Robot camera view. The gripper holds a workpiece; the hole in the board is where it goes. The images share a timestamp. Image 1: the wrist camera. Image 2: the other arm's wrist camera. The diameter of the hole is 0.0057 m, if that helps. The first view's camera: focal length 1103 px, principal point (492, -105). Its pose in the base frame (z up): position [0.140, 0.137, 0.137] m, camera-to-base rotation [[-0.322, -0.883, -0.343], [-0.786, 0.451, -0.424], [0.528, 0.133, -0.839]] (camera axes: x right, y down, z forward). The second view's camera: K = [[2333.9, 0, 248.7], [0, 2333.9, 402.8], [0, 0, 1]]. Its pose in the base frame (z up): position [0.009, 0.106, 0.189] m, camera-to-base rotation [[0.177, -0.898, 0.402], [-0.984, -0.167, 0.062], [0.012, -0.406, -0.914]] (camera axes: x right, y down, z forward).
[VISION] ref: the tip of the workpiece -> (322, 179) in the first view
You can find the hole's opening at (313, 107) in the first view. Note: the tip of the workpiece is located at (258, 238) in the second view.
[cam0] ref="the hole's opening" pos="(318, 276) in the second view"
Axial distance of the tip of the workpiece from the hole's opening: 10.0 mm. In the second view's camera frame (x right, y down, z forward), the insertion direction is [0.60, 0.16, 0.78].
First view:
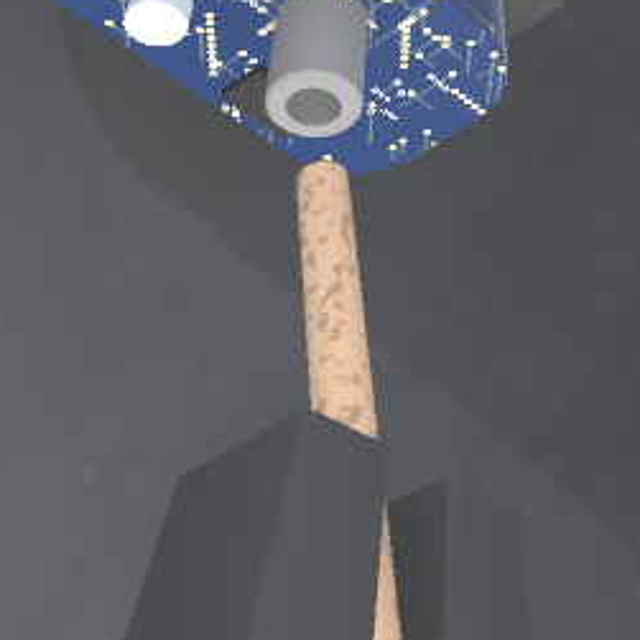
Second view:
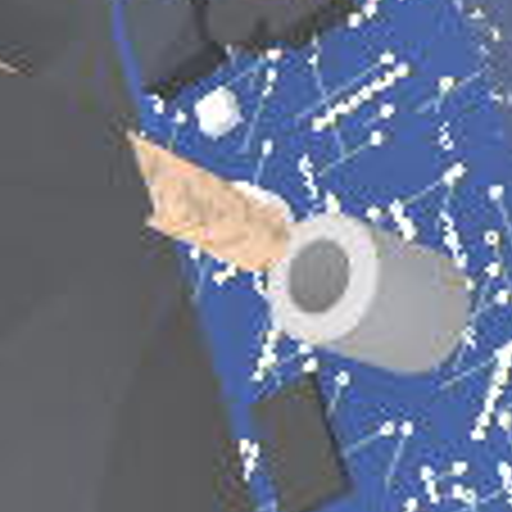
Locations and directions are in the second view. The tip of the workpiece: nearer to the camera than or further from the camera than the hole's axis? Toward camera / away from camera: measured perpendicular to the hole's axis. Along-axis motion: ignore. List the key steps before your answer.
The second view: tip at (258, 238), hole at (318, 276)
The first view: tip at (322, 179), hole at (313, 107)
Let g be the gap along the axis, d the offset away from the second view's camera, and s the offset downward in the second view
s ≈ -1.1 mm
In the second view it looks 4.9 mm out along the axis: 0.61 g + 0.79 d = 4.9
In the first view it looks 1.5 mm across the axis (right is positive): -1.0 d + 0.07 s = 1.5
Solving: g = 10.1 mm, d = -1.6 mm
Answer: Nearer

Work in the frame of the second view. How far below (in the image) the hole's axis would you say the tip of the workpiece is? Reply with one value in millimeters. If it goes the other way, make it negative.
-1.1

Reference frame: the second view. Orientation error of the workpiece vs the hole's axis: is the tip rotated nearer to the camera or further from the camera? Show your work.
If it were straight, the workpiece would be seen about 39° from end-on
It's seen about 32° from end-on
Its back end leans 39 - 32 = 7° nearer to the camera, so its tip points further from the camera
Answer: Further

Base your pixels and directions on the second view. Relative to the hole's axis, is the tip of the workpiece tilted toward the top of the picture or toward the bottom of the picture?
Down
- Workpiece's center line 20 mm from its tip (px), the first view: (339, 368)
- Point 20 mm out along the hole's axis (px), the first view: (296, 277)
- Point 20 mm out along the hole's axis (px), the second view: (147, 214)
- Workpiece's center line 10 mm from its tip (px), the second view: (187, 203)
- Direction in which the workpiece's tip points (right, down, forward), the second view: [0.47, 0.17, 0.86]
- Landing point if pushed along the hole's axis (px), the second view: (339, 268)
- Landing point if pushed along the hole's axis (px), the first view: (329, 100)
